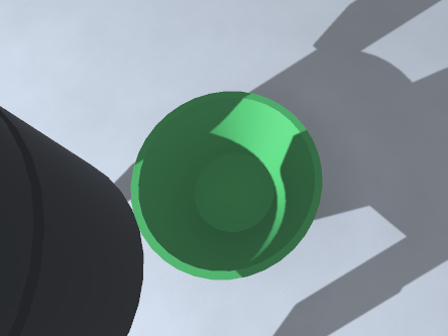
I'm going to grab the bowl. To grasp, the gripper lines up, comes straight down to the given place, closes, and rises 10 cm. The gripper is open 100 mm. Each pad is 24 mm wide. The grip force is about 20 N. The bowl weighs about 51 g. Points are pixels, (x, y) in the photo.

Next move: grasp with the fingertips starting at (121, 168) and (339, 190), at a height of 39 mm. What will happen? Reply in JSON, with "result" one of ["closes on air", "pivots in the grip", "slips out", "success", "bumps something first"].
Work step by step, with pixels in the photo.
Way in: clear.
Between the pads: nothing. They close 5 mm short of it.
Answer: {"result": "closes on air"}
